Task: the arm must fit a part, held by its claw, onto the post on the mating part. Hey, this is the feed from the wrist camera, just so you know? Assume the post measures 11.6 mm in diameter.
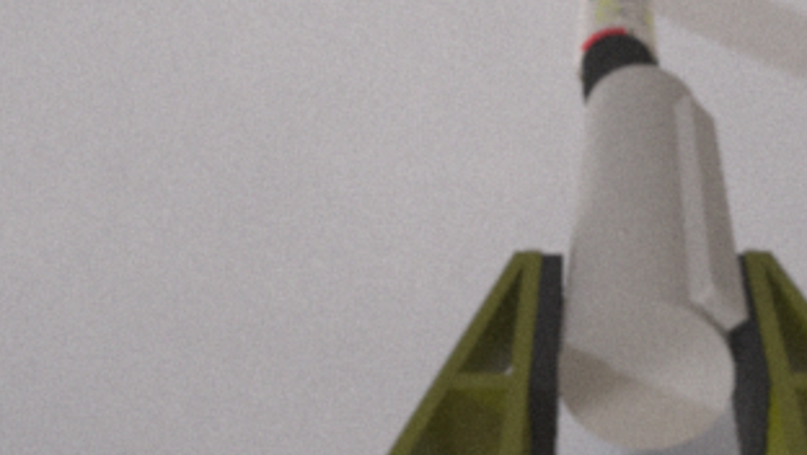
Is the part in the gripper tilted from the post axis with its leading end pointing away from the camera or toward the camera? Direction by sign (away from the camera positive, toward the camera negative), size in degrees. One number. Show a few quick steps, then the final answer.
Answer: Leading end at (642,116)
30 mm back along its center line: (643,246)
If it were straight, that would be at (651,255)
The difference has a component of 8.7 px toward the camera
At about 7.91 px/mm, that's 8.7 / 7.91 = 1.1 mm
Its back end leans asin(1.1 / 30) = 2° that way, so its leading end points away from the camera
Final answer: +2
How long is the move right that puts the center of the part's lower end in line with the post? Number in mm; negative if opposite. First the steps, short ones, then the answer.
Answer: Leading end at (642,116), post at (618,113)
Gap along the axis ≈ 3.1 mm
Pushed straight on, it lands at (641,106)
Its miss has a component of 23.0 px right
Scale that way ≈ 7.12 px/mm
Offset = 23.0 / 7.12 = 3.2 mm
Final answer: -3.2
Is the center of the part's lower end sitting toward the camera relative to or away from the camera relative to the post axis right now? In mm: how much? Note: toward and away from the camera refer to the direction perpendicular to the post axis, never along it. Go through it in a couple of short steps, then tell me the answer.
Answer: Leading end at (642,116), post at (618,113)
Gap along the axis ≈ 3.1 mm
Pushed straight on, it lands at (641,106)
Its miss has a component of 6.6 px toward the camera
Scale that way ≈ 6.37 px/mm
Offset = 6.6 / 6.37 = 1.0 mm
Final answer: 1.0 mm toward
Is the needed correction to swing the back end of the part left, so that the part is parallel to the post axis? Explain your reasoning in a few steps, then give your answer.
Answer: Leading end at (642,116)
30 mm back along its center line: (643,246)
If it were straight, that would be at (651,255)
The difference has a component of 7.7 px left
At about 9.29 px/mm, that's 7.7 / 9.29 = 0.8 mm
Its back end leans asin(0.8 / 30) = 2° that way, so its leading end points right
Final answer: No
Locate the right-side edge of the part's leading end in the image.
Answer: (699,115)
